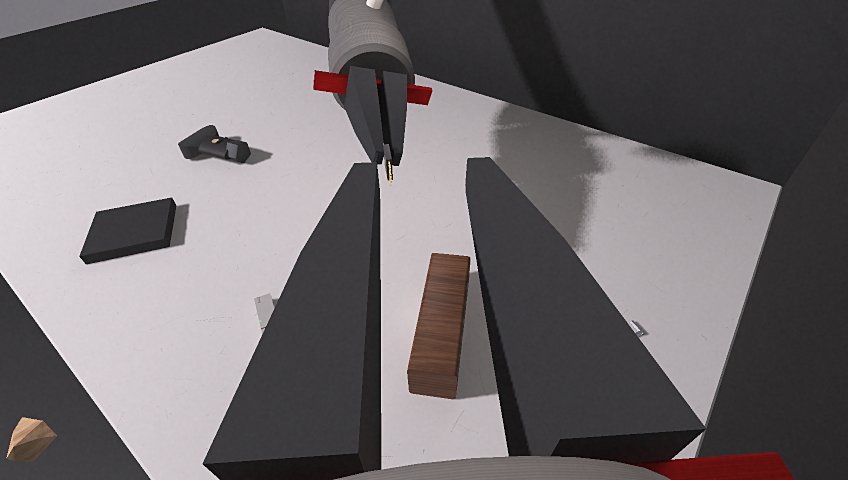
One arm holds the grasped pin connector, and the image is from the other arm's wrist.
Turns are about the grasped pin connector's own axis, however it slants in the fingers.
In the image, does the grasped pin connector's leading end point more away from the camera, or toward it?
Toward
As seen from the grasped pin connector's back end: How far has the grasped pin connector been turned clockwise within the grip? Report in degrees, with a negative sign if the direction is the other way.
15
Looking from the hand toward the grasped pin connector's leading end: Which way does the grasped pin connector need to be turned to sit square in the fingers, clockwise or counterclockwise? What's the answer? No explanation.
Counterclockwise
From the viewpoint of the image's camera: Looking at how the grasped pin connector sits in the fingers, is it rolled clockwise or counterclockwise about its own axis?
Counterclockwise
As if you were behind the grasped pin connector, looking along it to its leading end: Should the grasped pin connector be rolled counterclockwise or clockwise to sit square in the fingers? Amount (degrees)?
Counterclockwise, 15 deg
